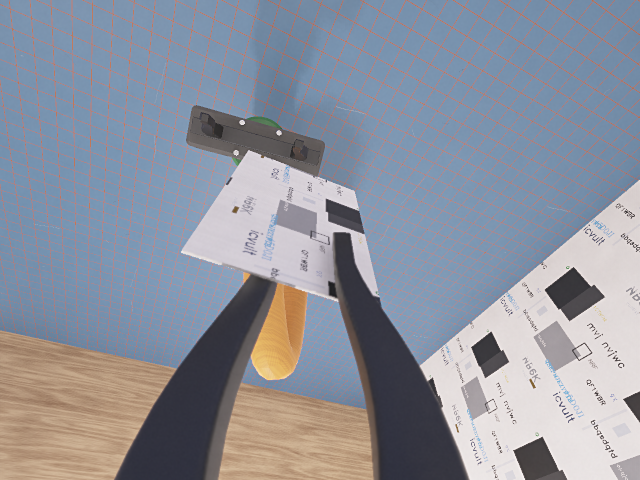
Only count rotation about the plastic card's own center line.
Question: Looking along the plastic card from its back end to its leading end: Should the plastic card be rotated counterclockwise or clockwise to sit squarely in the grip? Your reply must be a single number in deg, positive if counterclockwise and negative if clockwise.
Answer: 22

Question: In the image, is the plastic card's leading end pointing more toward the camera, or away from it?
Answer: away

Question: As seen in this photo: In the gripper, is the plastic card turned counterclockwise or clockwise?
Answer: clockwise
